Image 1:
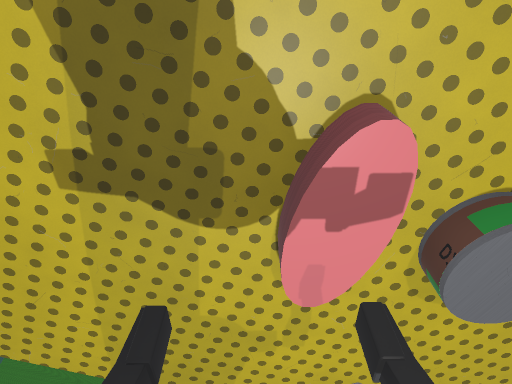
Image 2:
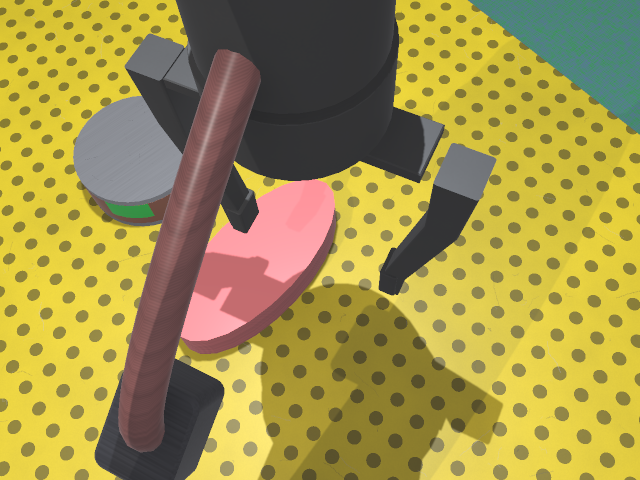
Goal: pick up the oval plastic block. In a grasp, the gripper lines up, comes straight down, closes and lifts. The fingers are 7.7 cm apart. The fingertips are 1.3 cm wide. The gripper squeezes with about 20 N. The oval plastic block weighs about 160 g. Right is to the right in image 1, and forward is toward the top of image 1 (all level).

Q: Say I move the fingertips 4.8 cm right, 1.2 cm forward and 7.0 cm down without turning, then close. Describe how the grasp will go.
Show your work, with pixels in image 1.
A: Open fingertips: (275, 200) and (407, 198)
Their height above the table: 1.6 cm
Way in: clear.
The fingers overlap it by 1.3 cm from their tips.
Width at the pads: 6.2 cm
Once gripped, the pads press on it about 10° from head-on.
Weight: about 160 g
Center of mass: (336, 216), 1.4 cm horizontally from the middle of where it's gripped
The pads can hold that.
Answer: It's held firmly, and lifts cleanly.
